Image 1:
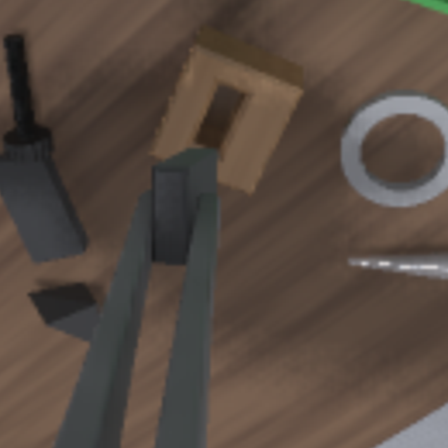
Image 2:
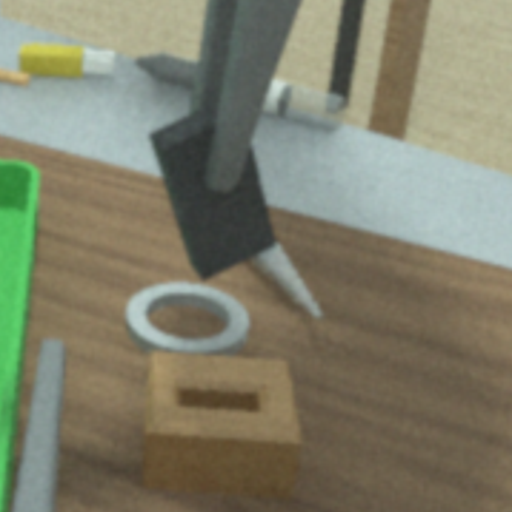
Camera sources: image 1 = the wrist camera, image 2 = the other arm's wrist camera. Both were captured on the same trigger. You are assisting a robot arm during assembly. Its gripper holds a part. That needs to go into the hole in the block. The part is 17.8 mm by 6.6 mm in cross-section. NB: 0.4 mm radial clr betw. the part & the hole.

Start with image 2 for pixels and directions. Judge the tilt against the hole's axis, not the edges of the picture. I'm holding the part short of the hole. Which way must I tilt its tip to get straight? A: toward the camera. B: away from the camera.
A

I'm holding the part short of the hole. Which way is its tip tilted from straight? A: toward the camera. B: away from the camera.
B

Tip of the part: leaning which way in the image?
Right

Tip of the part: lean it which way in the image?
Left

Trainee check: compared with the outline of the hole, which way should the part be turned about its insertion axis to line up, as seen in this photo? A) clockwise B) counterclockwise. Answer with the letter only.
A

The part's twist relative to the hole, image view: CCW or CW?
CCW

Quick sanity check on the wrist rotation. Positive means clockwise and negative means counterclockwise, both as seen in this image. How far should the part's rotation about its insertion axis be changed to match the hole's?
23°
